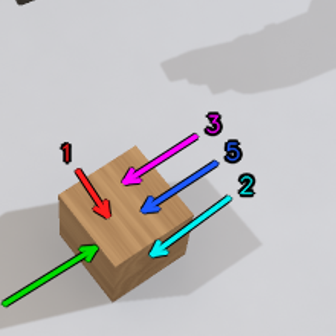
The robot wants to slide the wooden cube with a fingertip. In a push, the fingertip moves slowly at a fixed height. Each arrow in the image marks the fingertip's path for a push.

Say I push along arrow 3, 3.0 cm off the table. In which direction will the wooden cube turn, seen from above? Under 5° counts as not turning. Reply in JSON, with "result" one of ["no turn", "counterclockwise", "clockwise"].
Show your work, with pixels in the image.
The push goes from (195, 136) to (125, 181).
In the image, it goes mostly left.
The center of mass is at (123, 225). Projected to the push's height, it's at (124, 218).
The push's line passes above the center of mass.
Pushing left, above the center of mass, turns it counterclockwise.
Answer: {"result": "counterclockwise"}
